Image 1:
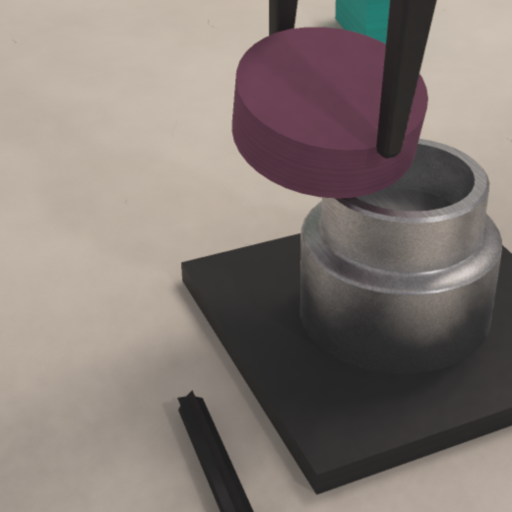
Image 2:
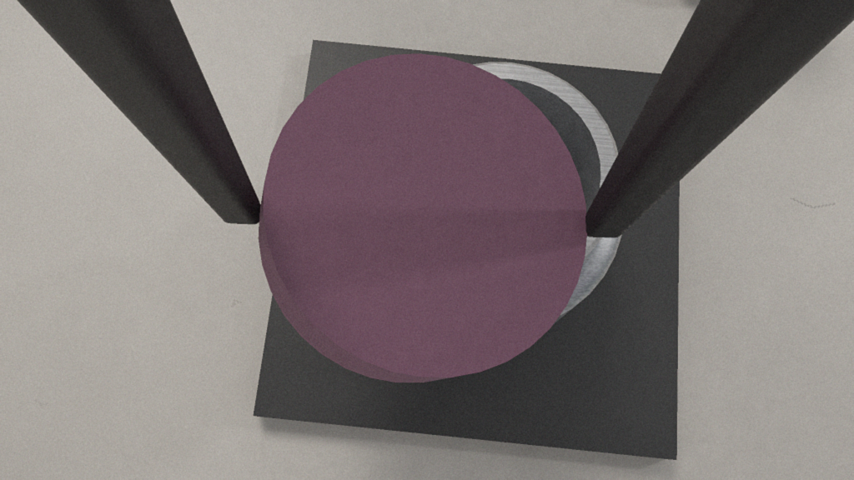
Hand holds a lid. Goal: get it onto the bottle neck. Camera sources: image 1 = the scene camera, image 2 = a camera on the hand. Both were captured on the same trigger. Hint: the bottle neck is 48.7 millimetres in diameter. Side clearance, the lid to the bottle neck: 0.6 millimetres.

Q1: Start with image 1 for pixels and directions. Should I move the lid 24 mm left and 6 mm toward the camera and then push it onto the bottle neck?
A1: Not yet. That move goes the wrong way. Tilt the lid's back end 6.9° left and 12.5° away from the camera, pivoting on its lower end. Shift the lid 24 mm right and 6 mm toward the camera. Then slide it straight on.
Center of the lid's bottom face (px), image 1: (324, 133)
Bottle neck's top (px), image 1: (406, 174)
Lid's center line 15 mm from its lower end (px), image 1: (331, 93)
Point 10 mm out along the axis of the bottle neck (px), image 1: (408, 144)
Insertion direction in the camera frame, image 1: [-0.03, 0.82, 0.57]
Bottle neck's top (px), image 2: (502, 167)
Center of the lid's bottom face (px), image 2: (408, 234)
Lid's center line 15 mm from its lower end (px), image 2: (429, 212)
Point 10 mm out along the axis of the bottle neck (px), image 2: (508, 148)
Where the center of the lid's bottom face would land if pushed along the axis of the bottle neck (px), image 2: (408, 246)
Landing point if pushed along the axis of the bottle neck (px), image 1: (323, 160)
